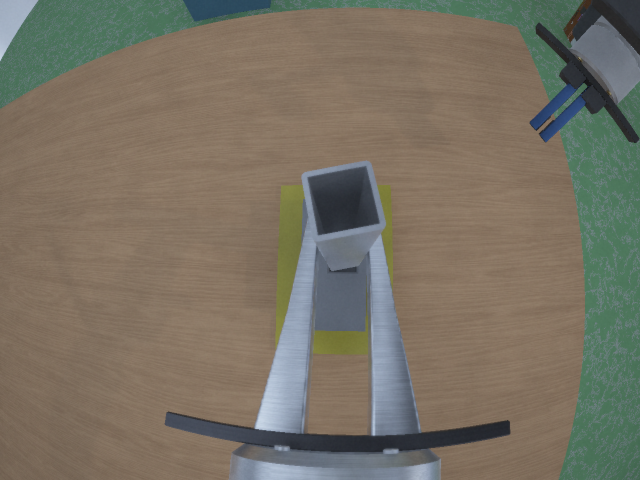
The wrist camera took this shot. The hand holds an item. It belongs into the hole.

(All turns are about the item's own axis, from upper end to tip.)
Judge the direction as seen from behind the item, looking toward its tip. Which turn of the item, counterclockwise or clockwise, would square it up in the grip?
Clockwise

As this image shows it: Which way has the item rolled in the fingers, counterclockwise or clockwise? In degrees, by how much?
11 degrees counterclockwise

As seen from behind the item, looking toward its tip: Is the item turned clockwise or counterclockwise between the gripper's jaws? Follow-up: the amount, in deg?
11 degrees counterclockwise
